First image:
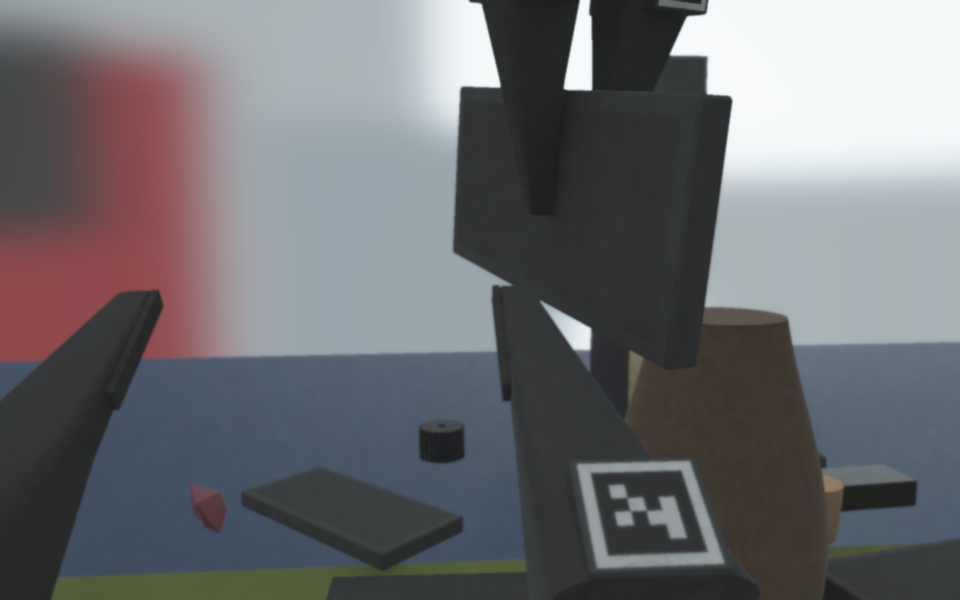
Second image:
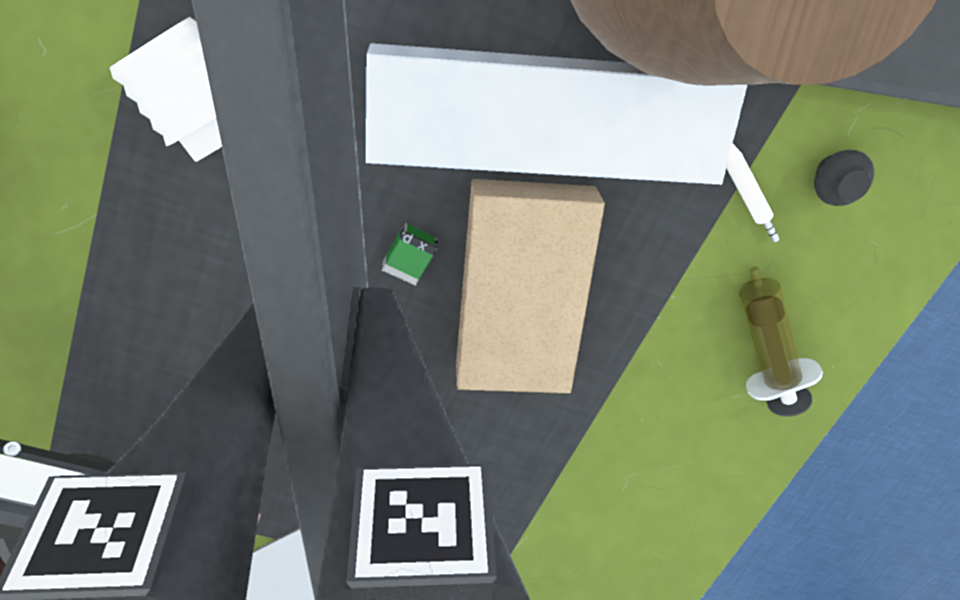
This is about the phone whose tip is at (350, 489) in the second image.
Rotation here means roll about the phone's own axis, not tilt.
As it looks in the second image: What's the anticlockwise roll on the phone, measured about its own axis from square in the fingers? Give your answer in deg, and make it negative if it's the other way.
0

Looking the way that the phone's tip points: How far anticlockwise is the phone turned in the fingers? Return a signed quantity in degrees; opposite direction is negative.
0
